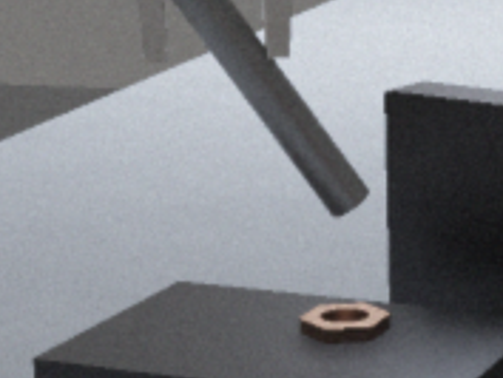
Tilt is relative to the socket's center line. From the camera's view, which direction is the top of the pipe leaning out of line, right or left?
Left
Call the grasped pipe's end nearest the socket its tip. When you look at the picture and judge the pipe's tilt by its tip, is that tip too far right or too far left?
The tip is too far right.
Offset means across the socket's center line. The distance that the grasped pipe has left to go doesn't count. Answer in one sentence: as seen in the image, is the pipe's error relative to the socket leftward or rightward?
Its error is rightward.
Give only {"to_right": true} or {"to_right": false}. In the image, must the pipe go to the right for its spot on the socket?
{"to_right": false}
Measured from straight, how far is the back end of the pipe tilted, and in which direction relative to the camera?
7.9°, toward the camera
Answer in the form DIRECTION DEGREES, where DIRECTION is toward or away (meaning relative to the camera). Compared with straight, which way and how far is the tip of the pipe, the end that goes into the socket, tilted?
away 7.9
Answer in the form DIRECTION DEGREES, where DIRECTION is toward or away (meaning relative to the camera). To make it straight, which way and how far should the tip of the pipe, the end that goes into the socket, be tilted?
toward 7.9
